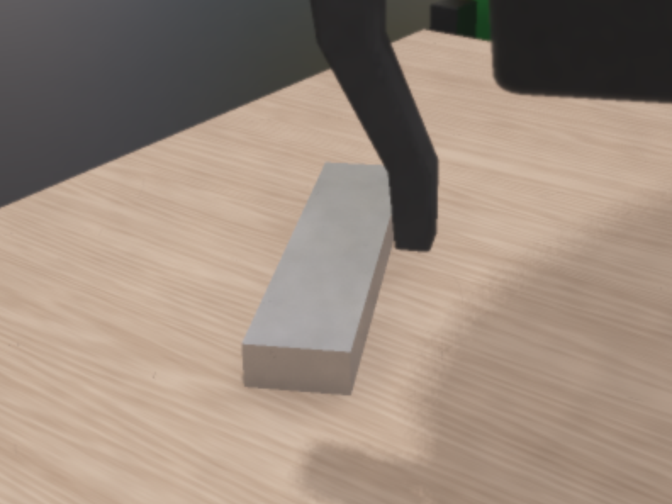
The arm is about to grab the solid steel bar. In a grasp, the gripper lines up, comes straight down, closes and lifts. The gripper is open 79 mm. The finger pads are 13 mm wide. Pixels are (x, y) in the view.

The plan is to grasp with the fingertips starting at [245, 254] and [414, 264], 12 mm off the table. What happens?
It's held firmly, and lifts cleanly.
